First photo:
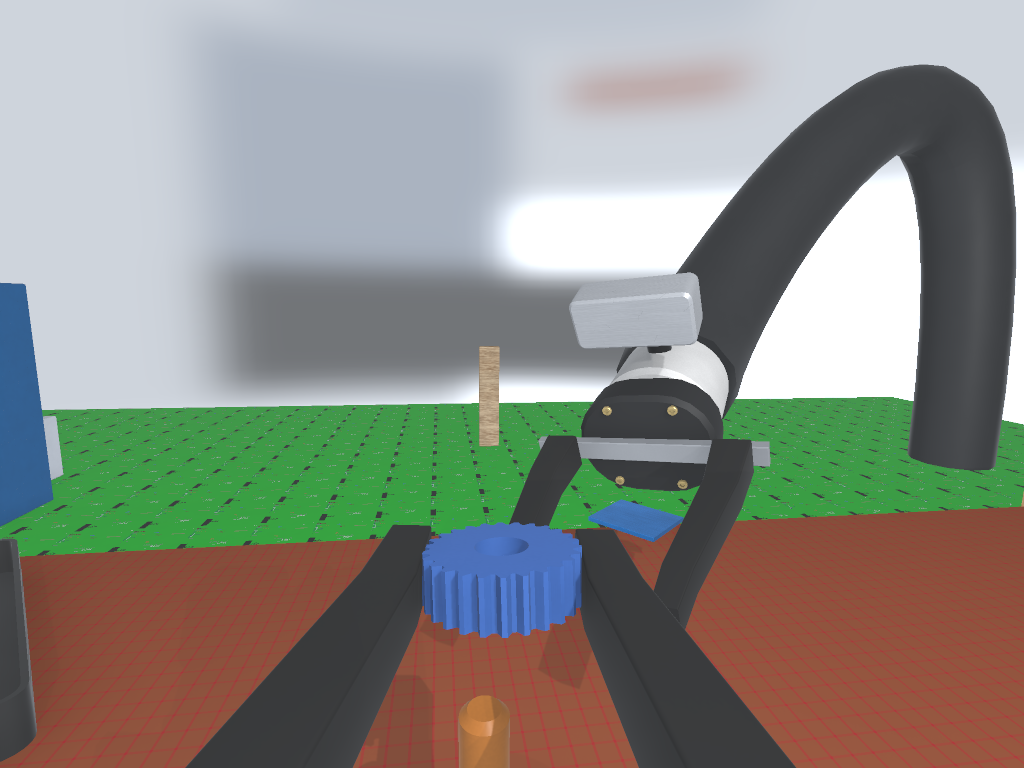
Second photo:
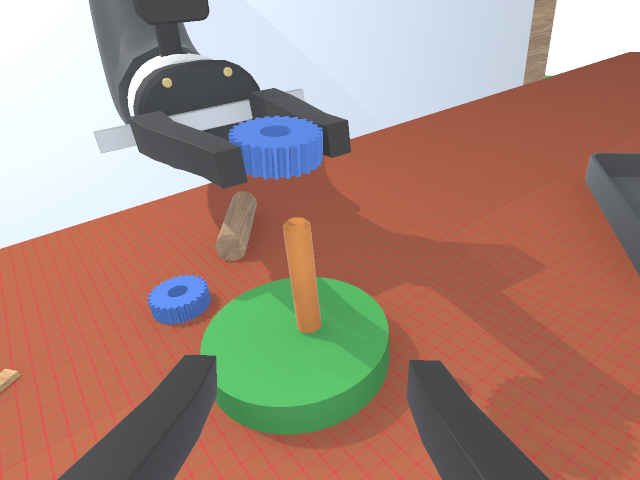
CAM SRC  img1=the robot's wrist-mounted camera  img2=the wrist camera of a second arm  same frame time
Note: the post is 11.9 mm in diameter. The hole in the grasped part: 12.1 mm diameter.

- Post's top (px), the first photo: (484, 708)
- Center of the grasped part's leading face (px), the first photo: (502, 596)
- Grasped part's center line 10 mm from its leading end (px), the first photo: (501, 552)
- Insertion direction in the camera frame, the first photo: [-0.01, 0.99, 0.15]
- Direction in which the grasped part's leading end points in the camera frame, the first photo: [0.03, 1.00, 0.03]
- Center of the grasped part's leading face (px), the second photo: (277, 159)
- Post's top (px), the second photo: (295, 221)
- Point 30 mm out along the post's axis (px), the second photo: (287, 153)
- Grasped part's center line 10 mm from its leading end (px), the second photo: (276, 134)
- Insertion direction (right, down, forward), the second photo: [0.09, 0.87, 0.49]
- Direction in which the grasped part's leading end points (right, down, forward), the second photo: [-0.01, 0.83, 0.56]
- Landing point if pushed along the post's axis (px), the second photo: (286, 223)
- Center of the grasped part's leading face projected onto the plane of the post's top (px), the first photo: (501, 710)

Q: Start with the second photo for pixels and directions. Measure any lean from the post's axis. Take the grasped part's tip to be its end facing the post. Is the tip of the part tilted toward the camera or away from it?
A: away

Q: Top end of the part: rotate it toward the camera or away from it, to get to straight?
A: Away

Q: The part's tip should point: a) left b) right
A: b

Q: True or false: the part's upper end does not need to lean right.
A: true

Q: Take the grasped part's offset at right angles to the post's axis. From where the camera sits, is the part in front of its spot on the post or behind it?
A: in front

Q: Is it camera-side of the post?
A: Yes.

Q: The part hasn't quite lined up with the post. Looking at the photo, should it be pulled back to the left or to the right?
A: It should be pulled back to the right.

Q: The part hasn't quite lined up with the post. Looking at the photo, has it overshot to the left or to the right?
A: It has overshot to the left.
